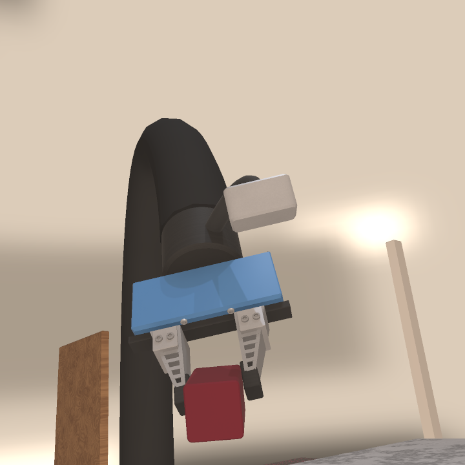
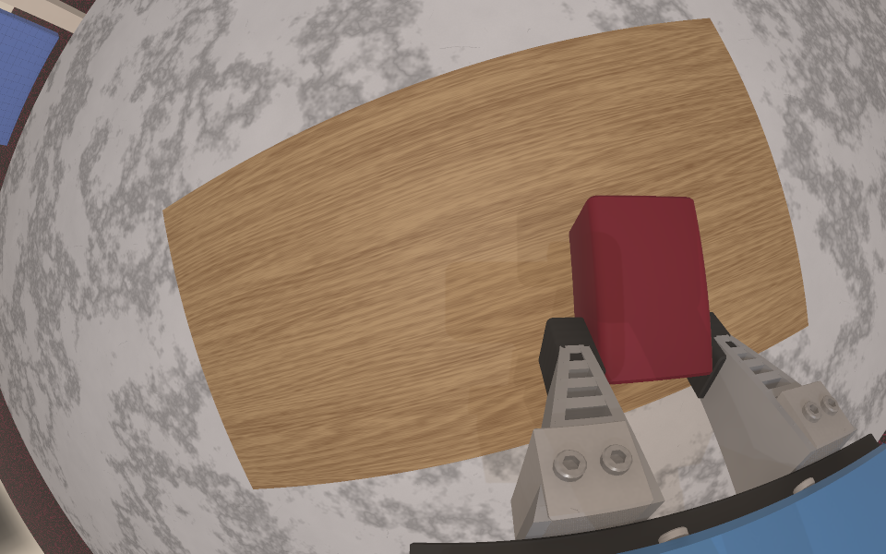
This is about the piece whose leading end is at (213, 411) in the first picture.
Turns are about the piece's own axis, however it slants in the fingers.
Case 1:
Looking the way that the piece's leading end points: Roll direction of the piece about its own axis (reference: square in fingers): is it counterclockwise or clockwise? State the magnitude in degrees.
Counterclockwise, 8°
